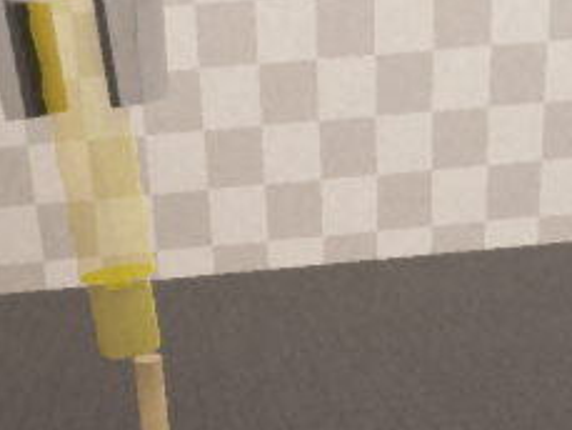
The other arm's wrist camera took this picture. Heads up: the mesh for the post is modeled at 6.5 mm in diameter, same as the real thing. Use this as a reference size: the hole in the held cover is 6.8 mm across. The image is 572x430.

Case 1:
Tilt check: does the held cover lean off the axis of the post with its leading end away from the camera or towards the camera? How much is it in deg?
0°
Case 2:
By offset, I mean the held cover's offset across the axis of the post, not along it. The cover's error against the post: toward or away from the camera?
Toward
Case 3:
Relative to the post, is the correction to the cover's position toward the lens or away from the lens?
Away from the lens
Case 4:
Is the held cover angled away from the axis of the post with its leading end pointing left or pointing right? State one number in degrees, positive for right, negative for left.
3
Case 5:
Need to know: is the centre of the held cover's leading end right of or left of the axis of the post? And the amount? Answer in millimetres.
3.6 mm left
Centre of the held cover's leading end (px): (130, 349)
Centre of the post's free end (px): (147, 358)
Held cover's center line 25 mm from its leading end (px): (111, 240)
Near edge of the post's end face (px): (148, 362)
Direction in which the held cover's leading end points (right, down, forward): [0.13, 0.93, 0.34]
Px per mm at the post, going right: 4.3
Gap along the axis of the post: 4.0 mm
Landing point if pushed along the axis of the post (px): (132, 365)
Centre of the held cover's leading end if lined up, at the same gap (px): (145, 341)
